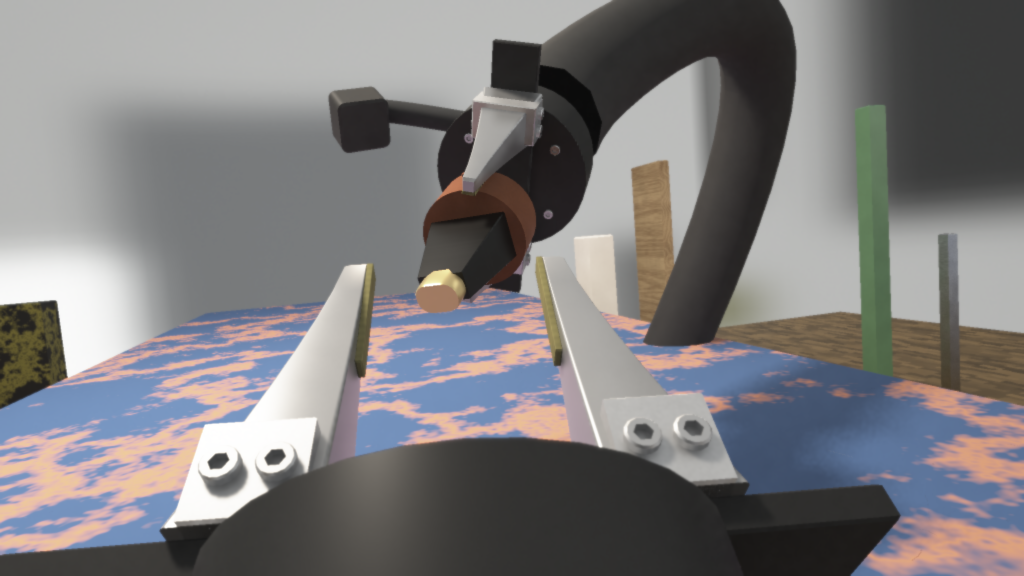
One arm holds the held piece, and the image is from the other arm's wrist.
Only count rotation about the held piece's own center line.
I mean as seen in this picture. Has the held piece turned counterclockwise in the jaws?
yes
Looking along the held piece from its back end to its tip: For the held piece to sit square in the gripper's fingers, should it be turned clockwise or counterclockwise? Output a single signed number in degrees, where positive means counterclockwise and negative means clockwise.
19
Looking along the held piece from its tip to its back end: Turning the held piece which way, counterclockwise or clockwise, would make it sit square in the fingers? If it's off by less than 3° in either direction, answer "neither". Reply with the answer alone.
clockwise
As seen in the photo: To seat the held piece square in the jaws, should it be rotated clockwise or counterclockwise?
clockwise
